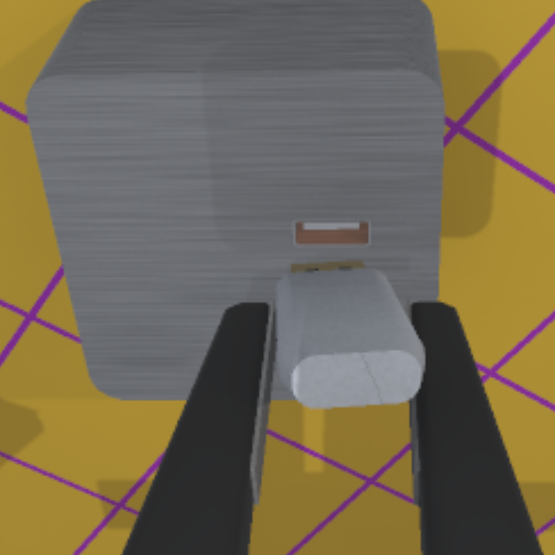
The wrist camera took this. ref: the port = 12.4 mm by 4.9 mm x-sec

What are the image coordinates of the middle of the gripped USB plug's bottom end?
(327, 275)
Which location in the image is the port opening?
(331, 233)
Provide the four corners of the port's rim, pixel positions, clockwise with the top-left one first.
(294, 221), (367, 221), (368, 244), (296, 244)
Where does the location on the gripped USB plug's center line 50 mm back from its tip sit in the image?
(355, 375)
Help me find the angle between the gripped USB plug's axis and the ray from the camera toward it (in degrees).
14°
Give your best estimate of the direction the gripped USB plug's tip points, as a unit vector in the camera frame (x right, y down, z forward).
[-0.07, -0.12, 0.99]
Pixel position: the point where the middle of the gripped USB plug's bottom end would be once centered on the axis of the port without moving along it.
(330, 263)
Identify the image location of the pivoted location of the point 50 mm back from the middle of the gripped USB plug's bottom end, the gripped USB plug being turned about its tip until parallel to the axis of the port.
(313, 536)
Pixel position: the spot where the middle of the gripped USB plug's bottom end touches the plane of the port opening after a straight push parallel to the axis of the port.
(328, 244)
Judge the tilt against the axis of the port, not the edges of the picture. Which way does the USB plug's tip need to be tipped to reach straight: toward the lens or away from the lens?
Toward the lens, by 27°.
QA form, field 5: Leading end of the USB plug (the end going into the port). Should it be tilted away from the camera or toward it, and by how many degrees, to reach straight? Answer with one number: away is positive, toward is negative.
-27°
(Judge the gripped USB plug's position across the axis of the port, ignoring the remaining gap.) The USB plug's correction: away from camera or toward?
Toward the camera.
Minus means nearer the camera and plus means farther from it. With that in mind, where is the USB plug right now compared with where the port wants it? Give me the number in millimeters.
+2.5 mm
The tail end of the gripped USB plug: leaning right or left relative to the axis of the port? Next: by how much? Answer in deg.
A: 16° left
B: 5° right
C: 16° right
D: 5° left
B
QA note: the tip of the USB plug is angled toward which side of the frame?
Left
